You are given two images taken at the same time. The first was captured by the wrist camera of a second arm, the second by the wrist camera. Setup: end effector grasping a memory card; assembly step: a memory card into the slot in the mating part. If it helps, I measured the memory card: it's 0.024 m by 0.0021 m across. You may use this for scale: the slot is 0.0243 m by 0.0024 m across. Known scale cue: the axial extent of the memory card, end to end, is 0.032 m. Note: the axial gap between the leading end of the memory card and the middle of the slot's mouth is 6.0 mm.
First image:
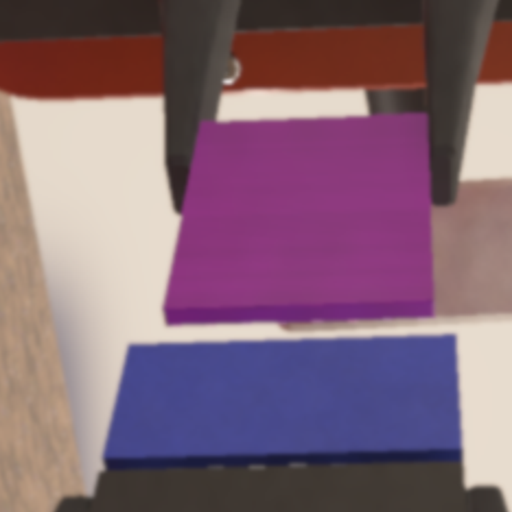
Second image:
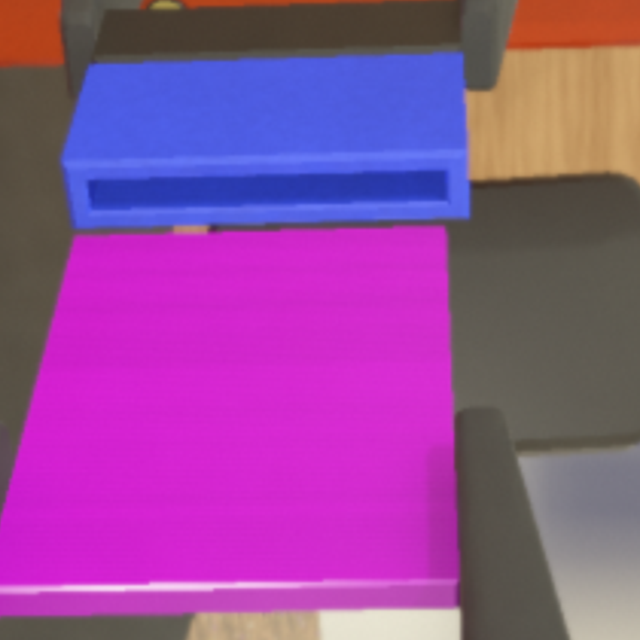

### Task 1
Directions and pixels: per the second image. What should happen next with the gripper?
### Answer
It's lined up and straight, so slide it straight in.
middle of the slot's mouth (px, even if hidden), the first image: [294, 360]
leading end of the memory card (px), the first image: [298, 314]
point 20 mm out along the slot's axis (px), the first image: [306, 223]
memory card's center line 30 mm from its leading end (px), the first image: [313, 134]
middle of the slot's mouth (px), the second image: [266, 192]
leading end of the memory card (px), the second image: [260, 243]
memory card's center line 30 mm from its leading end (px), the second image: [224, 572]
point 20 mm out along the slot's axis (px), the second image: [245, 377]
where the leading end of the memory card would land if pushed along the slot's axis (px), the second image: [266, 192]
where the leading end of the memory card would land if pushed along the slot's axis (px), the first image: [294, 360]
